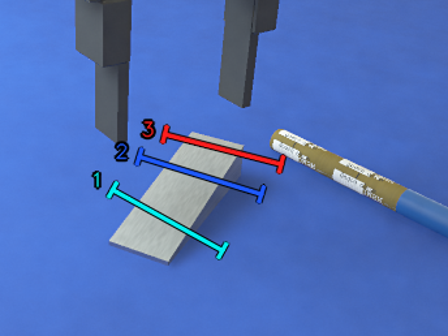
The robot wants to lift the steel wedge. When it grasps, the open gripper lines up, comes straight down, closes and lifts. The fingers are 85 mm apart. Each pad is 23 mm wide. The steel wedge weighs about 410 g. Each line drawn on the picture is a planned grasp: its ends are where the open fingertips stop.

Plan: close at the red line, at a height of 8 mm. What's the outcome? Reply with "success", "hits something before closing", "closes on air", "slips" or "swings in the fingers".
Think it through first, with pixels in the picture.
Open fingertips: [164, 134] and [281, 164]
Way in: clear.
Between the pads: nothing. They close 2 mm to the side of it.
Answer: closes on air
